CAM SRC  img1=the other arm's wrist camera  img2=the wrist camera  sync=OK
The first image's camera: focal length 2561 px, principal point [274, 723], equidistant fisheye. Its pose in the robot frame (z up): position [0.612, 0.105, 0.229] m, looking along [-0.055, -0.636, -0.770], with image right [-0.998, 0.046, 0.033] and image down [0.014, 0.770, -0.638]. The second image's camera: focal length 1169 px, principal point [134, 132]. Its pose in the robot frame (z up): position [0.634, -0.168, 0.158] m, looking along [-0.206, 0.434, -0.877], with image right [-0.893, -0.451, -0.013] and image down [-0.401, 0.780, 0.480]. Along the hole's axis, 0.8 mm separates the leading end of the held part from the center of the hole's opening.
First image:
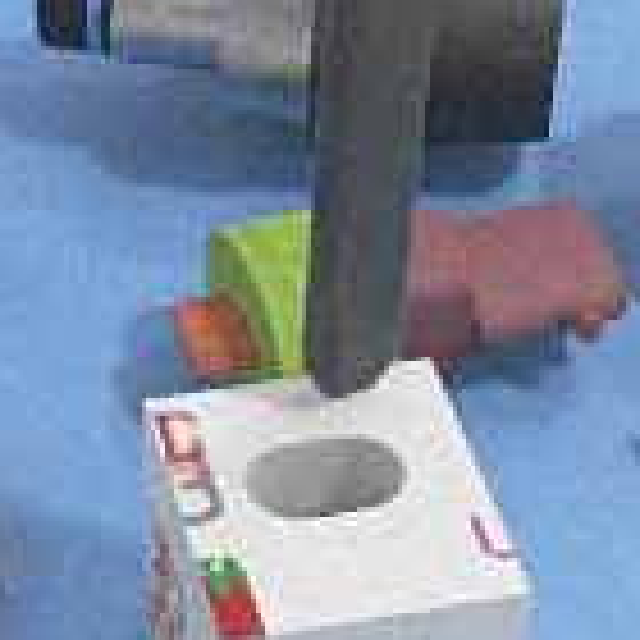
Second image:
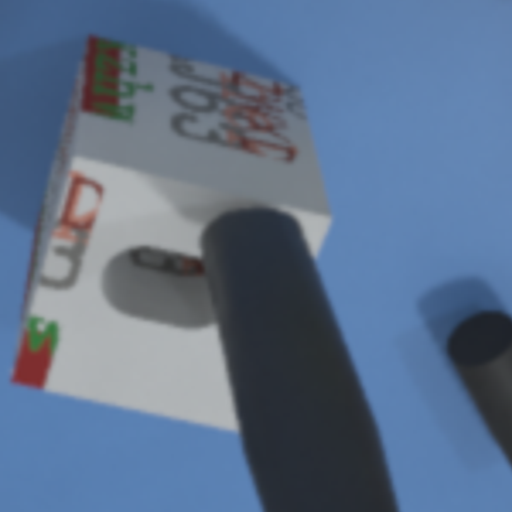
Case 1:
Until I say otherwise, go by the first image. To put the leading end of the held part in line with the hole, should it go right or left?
left
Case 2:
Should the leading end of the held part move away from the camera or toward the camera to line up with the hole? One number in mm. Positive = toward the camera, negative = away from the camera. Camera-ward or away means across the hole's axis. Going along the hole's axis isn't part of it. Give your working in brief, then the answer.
The first image: leading end at [349, 383], hole at [325, 476]
The second image: leading end at [246, 221], hole at [168, 288]
Let g be the gap along the axis, d the offset away from the first image's camera, and s the offset to the right in the first image
s ≈ 1.9 mm
In the first image it looks 10.5 mm out along the axis: 0.71 g + 0.7 d = 10.5
In the second image it looks -8.0 mm out along the axis: 0.59 g - 0.66 d + 0.46 s = -8.0
Solving: g = 0.8 mm, d = 14.2 mm
Answer: +14.2
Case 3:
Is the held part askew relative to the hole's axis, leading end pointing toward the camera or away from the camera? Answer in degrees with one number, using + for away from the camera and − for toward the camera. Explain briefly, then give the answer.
If it were straight, the held part would be seen about 47° from end-on
It's seen about 54° from end-on
Its back end leans 54 - 47 = 7° away from the camera, so its leading end points toward the camera
Answer: -7
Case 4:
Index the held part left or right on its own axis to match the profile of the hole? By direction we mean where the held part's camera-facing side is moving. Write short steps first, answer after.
Across its leading end, its midline runs from [322, 394] to [375, 372]
Matched to the hole, that would run from [316, 387] to [381, 379]
So it's rolled about 22° right
Answer: left
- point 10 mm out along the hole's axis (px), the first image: [329, 408]
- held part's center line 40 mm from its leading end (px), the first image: [374, 69]
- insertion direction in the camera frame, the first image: [-0.03, 0.64, 0.77]
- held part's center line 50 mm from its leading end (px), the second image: [329, 502]
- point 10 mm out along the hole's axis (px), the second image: [169, 338]
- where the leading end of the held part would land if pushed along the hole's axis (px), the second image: [245, 217]
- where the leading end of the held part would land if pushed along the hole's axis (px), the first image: [348, 388]
